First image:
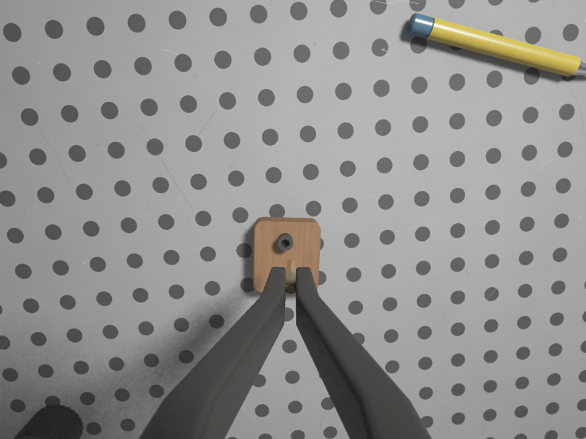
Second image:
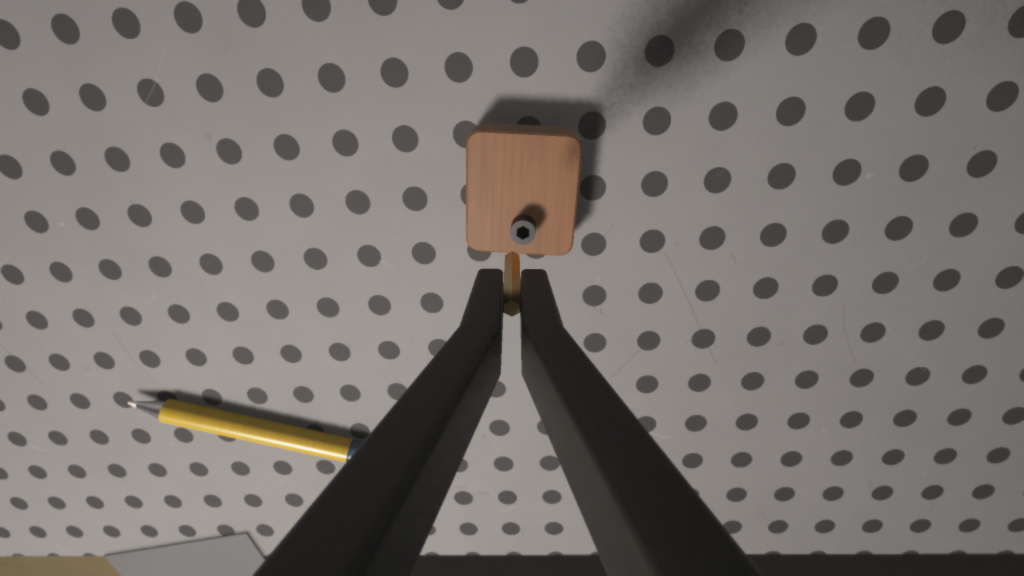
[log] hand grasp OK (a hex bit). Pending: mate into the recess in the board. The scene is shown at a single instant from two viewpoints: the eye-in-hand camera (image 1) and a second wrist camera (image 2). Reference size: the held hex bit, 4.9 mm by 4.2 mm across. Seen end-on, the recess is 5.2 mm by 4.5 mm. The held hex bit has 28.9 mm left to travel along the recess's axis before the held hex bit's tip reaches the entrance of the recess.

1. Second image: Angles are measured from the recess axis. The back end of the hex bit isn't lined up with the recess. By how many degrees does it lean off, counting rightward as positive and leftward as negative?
+3°

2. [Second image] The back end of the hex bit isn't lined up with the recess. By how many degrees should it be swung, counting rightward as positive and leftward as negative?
-3°

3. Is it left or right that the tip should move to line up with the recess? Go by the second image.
Right

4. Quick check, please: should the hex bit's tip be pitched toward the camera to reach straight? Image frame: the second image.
Yes

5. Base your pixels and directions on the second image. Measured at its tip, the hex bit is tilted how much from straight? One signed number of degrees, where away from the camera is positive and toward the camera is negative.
+2°

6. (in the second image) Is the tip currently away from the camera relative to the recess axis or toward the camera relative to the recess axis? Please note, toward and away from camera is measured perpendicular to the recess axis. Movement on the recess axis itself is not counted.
Toward

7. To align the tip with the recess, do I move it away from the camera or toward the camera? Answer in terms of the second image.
Away
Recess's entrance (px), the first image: (285, 243)
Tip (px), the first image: (291, 263)
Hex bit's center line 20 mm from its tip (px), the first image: (291, 278)
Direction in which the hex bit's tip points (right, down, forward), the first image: [0.01, -0.22, 0.97]
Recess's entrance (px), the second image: (522, 232)
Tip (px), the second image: (512, 258)
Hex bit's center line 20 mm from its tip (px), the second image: (512, 286)
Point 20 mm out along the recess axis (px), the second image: (520, 255)
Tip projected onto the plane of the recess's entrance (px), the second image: (517, 225)
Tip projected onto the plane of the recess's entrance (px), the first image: (289, 247)

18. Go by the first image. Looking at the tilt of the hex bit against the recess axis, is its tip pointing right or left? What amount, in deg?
3° right
